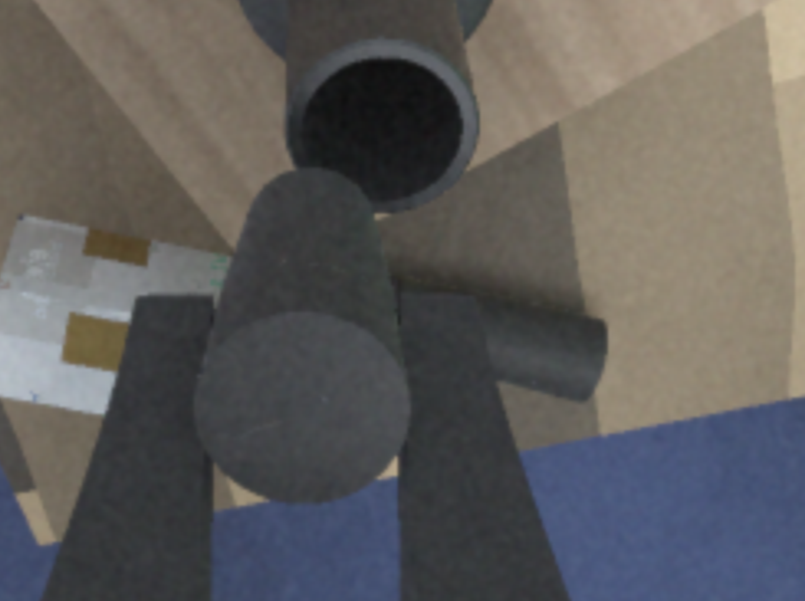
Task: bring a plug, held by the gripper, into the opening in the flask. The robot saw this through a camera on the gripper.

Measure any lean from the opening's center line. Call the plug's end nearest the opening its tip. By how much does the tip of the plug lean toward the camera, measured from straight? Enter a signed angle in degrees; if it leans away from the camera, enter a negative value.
-11°
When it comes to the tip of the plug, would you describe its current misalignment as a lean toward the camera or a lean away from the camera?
Away
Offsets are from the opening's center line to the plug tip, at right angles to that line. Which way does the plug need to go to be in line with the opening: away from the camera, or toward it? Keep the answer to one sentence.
It needs to go toward the camera.
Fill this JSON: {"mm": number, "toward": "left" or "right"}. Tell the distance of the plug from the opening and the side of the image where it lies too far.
{"mm": 7.7, "toward": "left"}
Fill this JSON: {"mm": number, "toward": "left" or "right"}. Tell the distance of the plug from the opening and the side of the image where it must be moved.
{"mm": 7.7, "toward": "right"}
